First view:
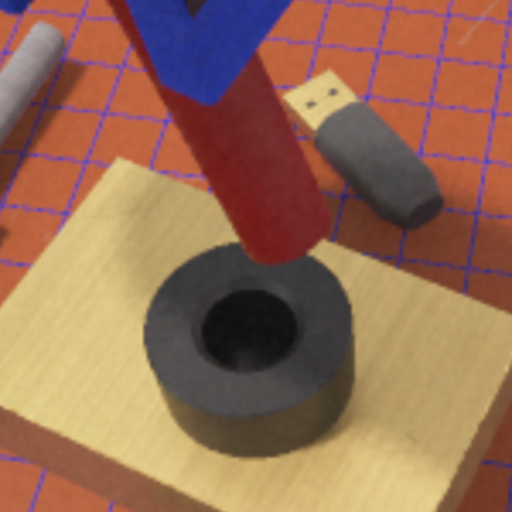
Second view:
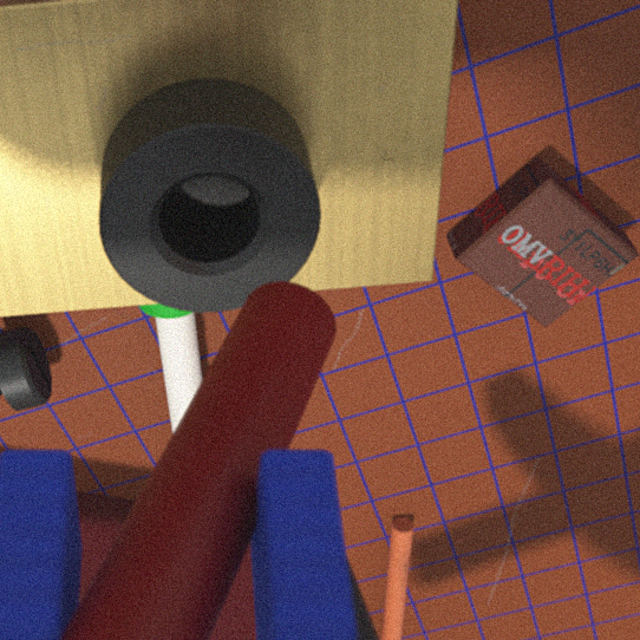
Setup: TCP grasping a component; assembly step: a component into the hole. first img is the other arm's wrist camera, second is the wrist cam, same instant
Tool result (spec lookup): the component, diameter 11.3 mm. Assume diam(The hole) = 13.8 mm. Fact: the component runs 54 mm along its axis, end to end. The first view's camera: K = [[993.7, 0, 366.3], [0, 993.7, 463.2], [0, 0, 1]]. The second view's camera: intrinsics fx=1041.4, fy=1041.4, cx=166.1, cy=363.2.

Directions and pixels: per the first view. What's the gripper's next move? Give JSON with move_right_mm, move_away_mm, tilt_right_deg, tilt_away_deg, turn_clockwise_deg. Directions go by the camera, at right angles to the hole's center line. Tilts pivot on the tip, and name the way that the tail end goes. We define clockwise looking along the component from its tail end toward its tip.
{"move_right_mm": -7.2, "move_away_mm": 3.9, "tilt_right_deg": 15, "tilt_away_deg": -16, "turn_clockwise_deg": 0}
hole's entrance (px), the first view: [248, 323]
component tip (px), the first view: [288, 231]
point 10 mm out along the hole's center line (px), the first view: [238, 282]
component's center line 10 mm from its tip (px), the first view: [254, 164]
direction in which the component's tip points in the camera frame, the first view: [0.32, 0.58, 0.74]
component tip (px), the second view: [289, 321]
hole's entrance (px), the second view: [209, 226]
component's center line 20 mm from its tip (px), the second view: [236, 431]
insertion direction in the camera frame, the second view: [-0.02, -0.65, 0.76]
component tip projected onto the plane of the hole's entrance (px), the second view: [269, 212]
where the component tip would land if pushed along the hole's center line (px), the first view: [302, 338]
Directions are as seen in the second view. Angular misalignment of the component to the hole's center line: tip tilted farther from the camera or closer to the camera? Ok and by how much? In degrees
4.6° farther
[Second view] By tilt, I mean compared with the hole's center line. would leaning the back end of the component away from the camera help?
yes
